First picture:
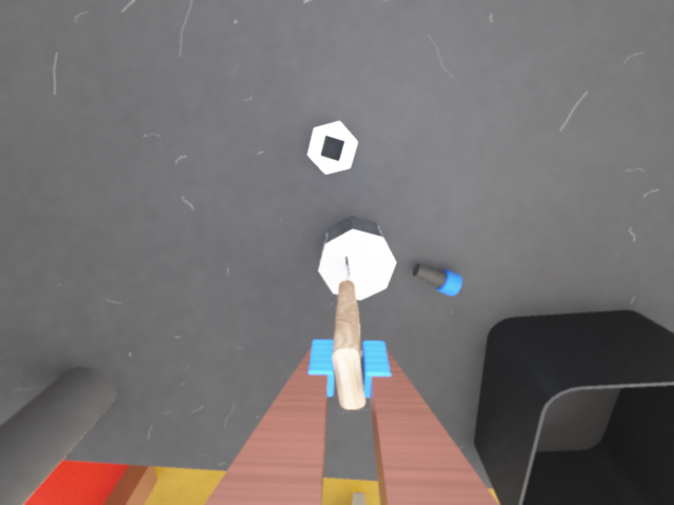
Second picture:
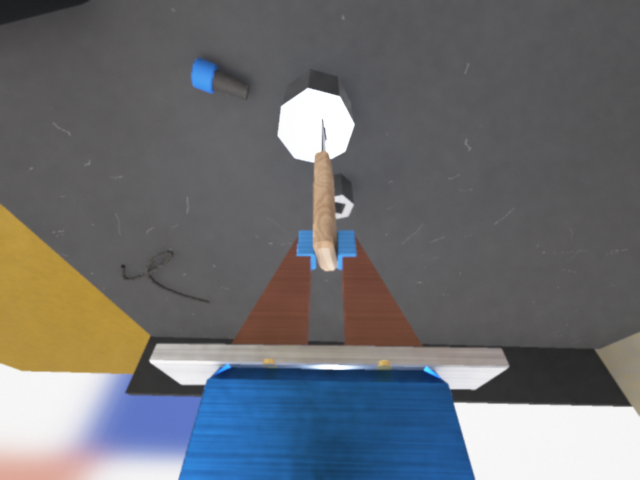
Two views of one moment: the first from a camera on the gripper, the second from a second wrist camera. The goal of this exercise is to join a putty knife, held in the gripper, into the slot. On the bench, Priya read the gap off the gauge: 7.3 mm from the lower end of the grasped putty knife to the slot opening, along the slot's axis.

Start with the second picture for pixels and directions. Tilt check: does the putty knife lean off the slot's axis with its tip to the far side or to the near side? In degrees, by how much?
near side, 6.1°

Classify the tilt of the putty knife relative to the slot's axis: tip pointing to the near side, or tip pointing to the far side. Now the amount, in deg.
near side, 6.1°

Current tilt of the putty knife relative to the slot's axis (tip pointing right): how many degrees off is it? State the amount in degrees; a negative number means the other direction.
-1.1

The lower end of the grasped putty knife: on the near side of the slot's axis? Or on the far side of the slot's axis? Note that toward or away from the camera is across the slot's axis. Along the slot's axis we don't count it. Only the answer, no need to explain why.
near side

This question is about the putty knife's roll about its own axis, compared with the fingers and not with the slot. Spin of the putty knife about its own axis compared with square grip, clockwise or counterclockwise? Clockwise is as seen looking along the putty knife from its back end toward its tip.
counterclockwise
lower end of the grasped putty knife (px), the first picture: (348, 275)
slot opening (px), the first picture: (347, 266)
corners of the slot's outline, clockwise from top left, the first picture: (344, 256), (347, 255), (350, 277), (347, 277)
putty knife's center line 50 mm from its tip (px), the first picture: (348, 309)
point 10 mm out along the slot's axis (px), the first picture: (347, 272)
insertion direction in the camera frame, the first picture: [0.02, -0.37, 0.93]
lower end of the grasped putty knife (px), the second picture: (323, 130)
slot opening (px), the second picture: (324, 129)
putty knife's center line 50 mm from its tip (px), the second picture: (324, 181)
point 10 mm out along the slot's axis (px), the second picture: (324, 136)
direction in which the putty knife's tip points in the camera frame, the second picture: [-0.01, -0.81, 0.58]
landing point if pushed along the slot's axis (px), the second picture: (323, 125)
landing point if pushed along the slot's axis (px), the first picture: (348, 270)

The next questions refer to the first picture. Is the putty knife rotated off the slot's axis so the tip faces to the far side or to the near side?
far side
